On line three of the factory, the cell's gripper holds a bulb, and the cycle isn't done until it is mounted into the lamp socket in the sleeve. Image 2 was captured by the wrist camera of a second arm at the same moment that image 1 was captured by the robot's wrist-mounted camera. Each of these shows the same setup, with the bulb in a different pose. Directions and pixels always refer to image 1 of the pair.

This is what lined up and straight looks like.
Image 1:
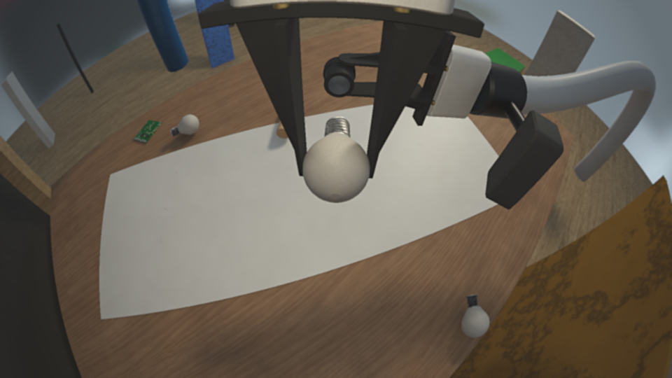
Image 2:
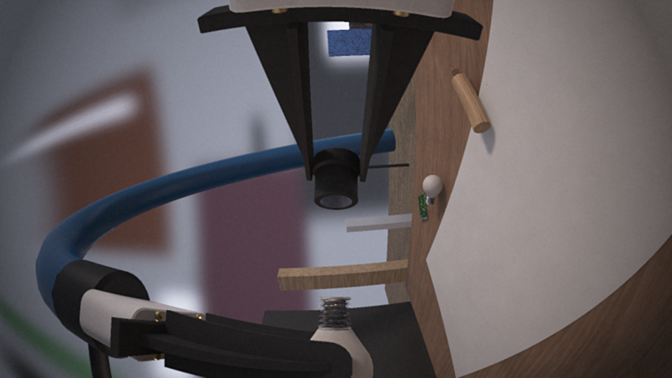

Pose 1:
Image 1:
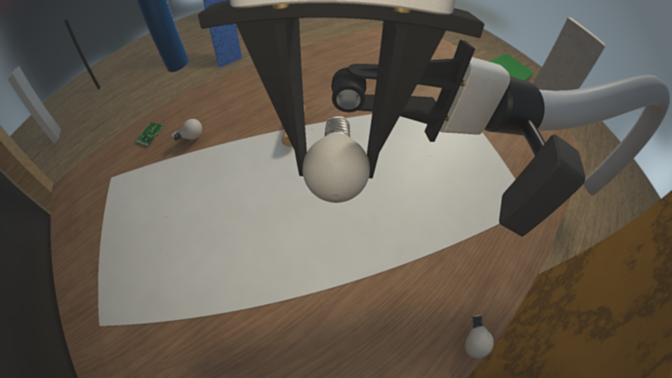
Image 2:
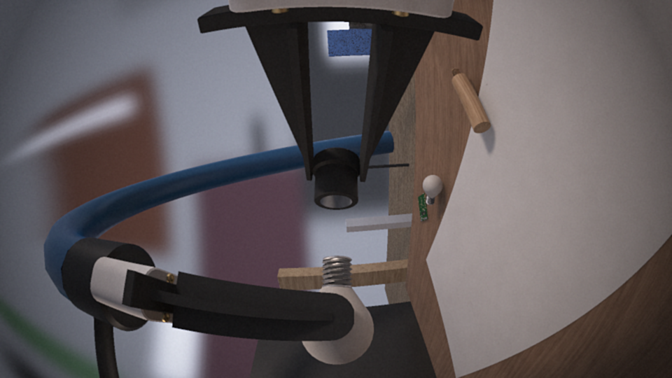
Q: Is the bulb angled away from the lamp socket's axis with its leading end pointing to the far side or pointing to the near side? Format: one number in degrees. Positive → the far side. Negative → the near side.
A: -0.2
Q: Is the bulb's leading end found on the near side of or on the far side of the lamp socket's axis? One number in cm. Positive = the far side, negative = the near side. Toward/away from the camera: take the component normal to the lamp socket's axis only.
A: 0.04
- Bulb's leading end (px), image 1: (337, 125)
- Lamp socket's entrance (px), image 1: (348, 99)
